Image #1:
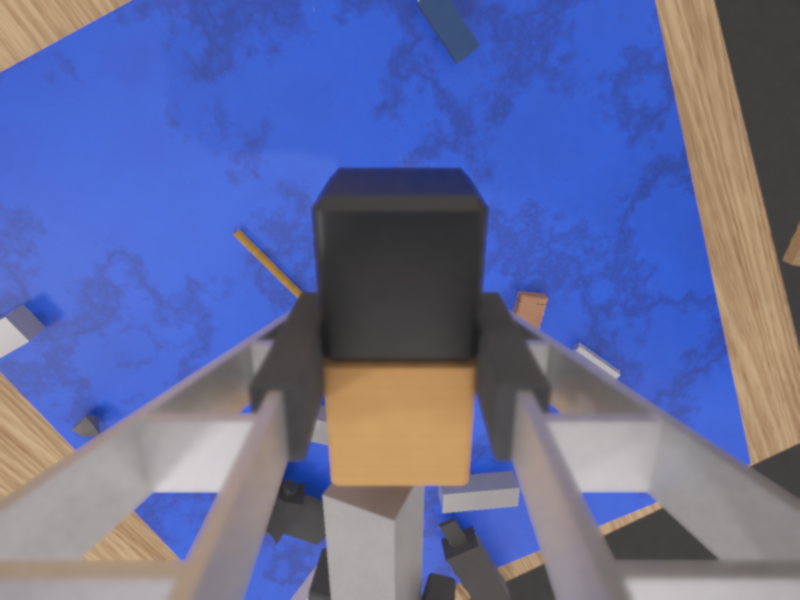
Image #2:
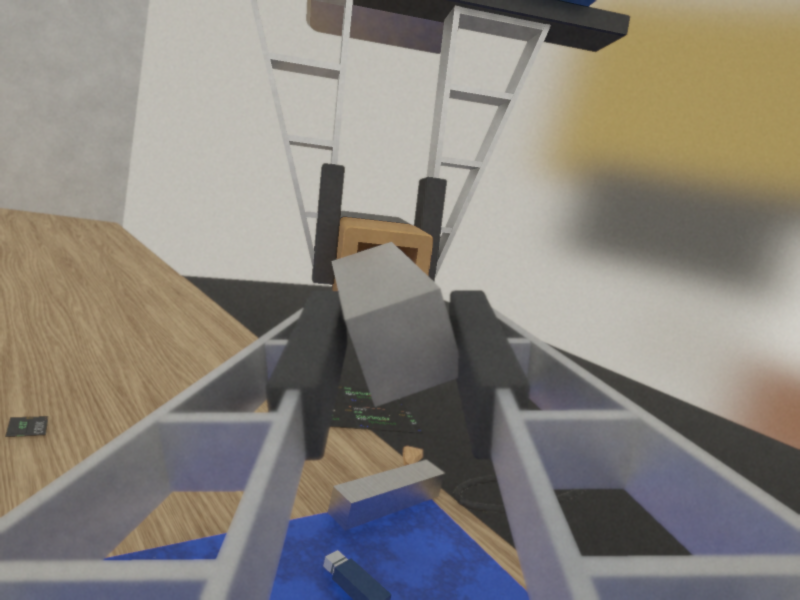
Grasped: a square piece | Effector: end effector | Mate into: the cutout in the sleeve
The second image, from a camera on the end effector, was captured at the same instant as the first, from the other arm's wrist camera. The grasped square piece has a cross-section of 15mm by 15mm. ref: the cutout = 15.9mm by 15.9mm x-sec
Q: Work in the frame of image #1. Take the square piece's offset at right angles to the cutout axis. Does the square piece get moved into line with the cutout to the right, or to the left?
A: right

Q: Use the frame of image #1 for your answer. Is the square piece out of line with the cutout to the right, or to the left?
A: left
